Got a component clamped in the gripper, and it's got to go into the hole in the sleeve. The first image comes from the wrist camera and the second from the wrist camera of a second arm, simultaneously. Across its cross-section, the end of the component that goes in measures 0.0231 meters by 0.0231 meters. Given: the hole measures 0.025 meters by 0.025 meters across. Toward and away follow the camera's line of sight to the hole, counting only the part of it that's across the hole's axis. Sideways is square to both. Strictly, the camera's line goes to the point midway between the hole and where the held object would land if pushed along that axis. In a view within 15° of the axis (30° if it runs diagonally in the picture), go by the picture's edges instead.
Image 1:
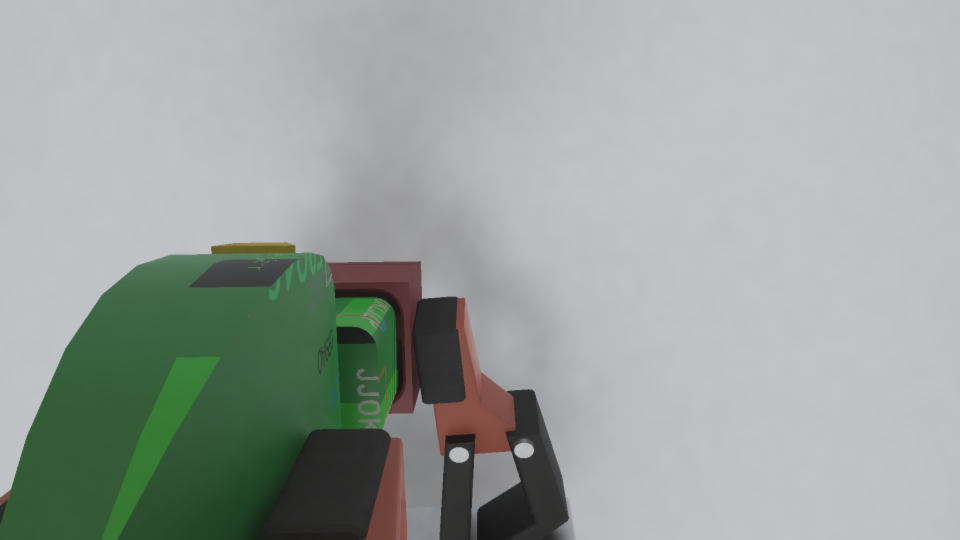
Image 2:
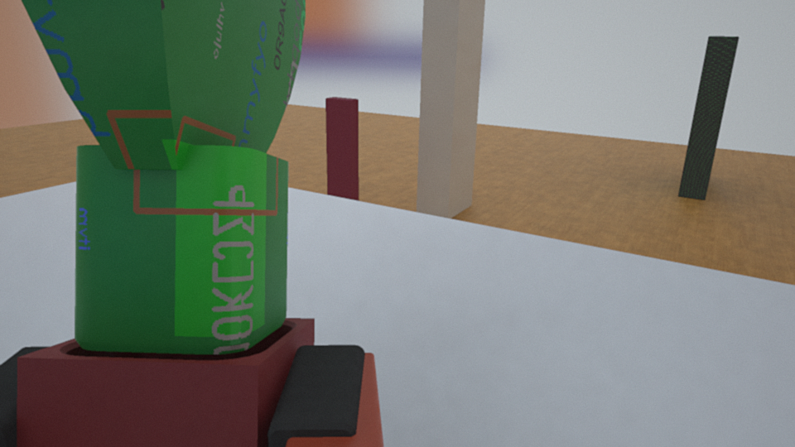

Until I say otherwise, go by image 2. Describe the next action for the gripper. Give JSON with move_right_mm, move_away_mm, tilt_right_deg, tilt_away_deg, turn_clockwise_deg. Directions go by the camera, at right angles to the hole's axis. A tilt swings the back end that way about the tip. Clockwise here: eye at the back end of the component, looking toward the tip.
{"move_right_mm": 0.0, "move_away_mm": 0.0, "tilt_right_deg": 0, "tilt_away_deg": 0, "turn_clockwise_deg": 0}
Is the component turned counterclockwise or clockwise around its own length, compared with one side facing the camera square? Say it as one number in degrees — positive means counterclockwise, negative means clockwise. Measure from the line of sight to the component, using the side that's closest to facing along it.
-25
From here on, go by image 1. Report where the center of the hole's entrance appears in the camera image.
(343, 349)
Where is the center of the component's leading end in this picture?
(342, 349)
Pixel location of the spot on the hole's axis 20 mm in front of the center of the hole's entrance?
(320, 380)
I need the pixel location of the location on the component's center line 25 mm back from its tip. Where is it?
(313, 390)
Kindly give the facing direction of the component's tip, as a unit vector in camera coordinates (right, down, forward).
[0.00, -0.16, 0.99]
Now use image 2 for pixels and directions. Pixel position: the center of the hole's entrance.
(191, 334)
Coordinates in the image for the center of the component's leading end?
(191, 333)
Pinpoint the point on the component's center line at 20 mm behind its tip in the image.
(193, 192)
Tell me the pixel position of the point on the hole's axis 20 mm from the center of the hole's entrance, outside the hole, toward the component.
(193, 193)
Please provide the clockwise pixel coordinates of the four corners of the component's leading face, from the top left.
(66, 349), (156, 317), (288, 320), (239, 355)
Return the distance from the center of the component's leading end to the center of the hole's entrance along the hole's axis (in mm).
0.1 mm
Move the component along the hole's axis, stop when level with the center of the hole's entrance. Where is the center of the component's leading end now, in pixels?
(191, 334)
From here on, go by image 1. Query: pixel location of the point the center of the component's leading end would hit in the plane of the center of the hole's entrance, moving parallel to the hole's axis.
(343, 349)
